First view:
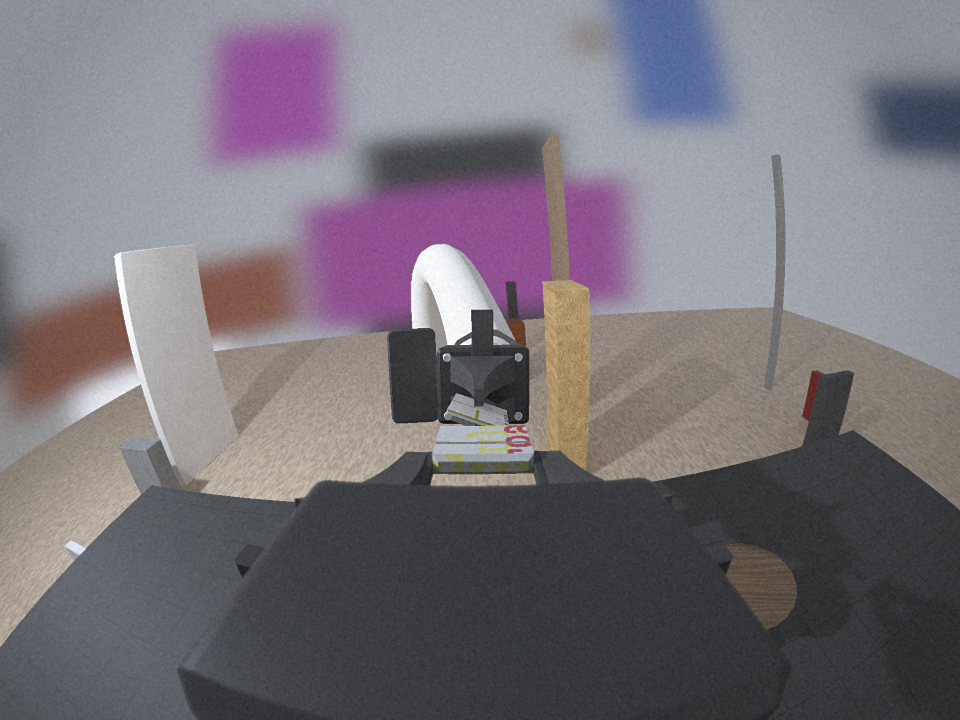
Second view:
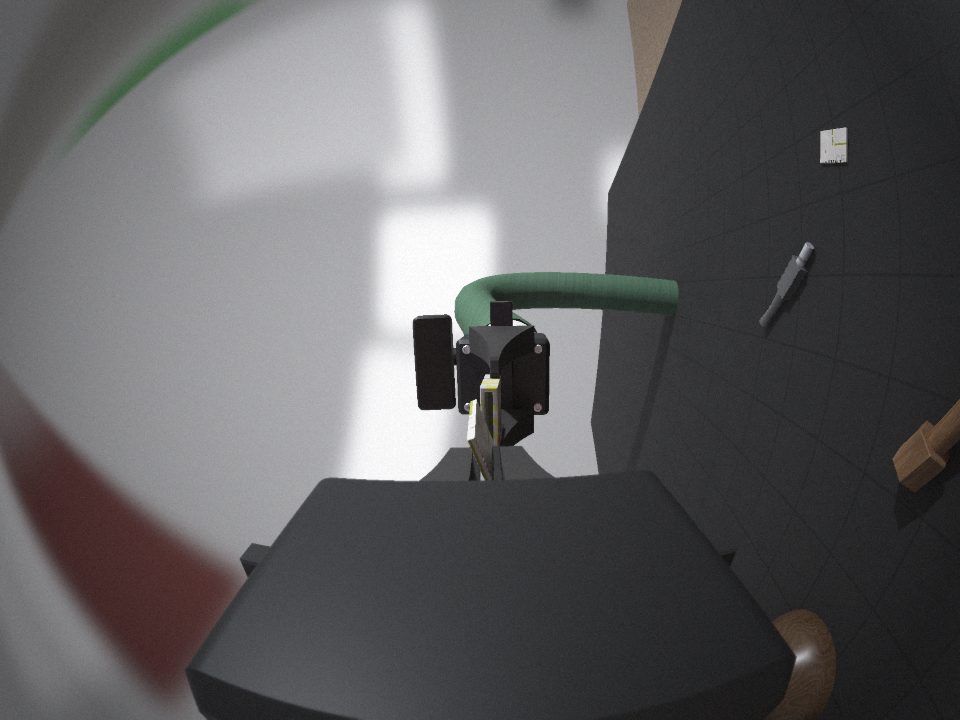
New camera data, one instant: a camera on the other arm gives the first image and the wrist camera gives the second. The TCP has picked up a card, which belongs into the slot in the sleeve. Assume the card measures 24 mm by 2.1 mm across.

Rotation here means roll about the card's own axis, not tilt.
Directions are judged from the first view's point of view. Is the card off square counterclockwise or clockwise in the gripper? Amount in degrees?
clockwise, 19°
